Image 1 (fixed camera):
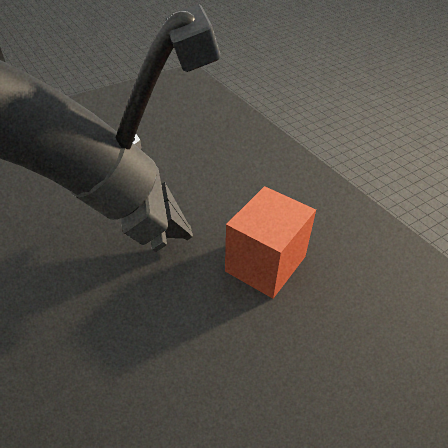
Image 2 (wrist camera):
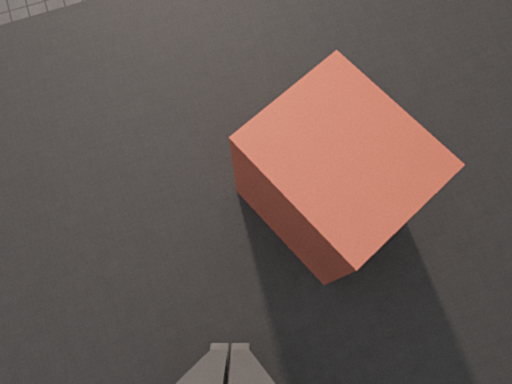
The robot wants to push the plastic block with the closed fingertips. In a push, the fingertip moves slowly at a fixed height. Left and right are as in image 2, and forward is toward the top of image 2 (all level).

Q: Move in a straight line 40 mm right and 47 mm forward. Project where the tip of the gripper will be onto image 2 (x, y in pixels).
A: [320, 240]

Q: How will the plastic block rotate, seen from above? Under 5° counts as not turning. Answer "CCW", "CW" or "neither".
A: CCW

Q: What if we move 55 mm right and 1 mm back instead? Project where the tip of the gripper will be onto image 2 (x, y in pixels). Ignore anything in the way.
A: [361, 352]

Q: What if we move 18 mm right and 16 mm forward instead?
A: [273, 309]

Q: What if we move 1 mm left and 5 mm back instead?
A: [227, 363]

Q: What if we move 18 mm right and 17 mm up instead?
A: [276, 353]

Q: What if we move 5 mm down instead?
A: [231, 349]
